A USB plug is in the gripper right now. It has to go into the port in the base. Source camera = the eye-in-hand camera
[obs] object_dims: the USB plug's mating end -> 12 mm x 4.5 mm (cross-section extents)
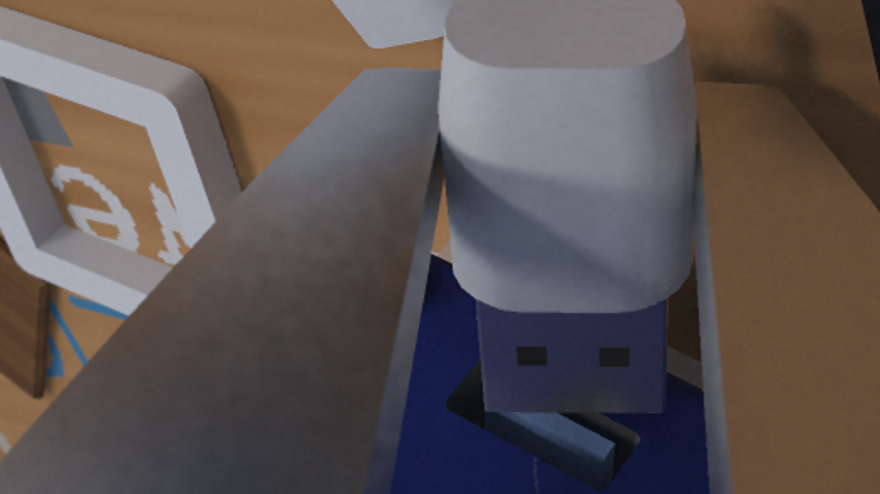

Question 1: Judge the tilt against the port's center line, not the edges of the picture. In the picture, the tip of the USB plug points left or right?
right
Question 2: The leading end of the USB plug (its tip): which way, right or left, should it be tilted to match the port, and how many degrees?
Left, 3.1°
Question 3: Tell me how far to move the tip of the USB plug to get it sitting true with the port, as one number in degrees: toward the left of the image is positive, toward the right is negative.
3.1°
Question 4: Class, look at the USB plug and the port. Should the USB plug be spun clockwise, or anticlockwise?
clockwise
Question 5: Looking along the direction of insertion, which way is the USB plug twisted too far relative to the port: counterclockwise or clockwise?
counterclockwise
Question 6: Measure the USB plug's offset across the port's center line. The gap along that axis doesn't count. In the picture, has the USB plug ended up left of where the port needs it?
No
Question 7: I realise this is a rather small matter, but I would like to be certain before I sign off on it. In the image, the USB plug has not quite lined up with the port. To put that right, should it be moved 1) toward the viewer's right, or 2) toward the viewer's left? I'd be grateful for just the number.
2
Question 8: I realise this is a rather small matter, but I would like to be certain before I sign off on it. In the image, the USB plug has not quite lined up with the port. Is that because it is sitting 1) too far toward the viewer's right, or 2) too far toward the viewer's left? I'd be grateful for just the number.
1
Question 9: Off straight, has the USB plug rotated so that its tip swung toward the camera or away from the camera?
Toward the camera
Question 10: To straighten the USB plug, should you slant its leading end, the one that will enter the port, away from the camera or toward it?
away
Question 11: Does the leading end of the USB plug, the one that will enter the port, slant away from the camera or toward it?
toward
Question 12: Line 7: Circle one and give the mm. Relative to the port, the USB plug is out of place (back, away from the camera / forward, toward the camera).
Back, away from the camera, 2 mm
